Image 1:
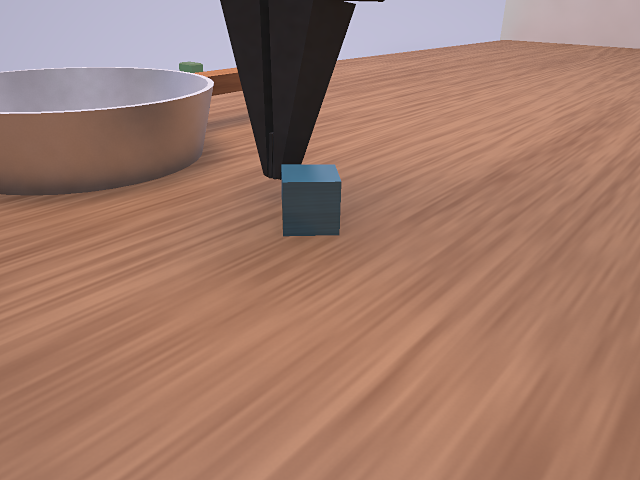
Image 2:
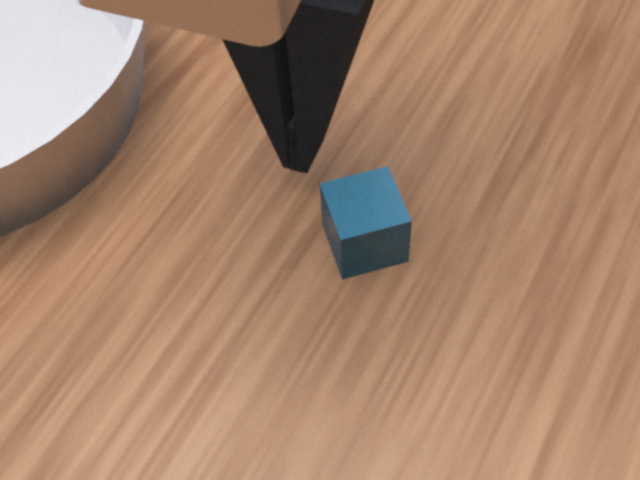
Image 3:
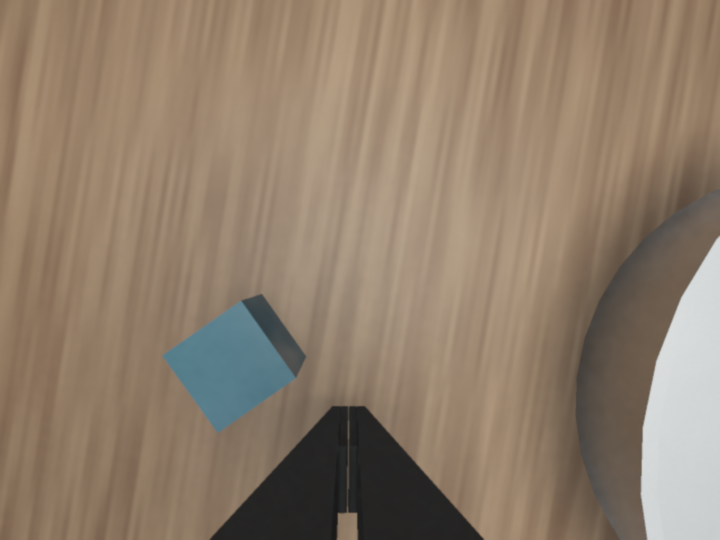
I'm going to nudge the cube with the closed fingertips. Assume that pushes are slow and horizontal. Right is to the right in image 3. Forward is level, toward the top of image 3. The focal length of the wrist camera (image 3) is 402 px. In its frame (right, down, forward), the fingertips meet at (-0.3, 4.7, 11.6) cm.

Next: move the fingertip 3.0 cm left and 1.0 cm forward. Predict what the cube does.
It slides, and turns clockwise by about 35° (seen from above).

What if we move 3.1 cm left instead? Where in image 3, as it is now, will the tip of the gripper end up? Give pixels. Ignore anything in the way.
(240, 434)
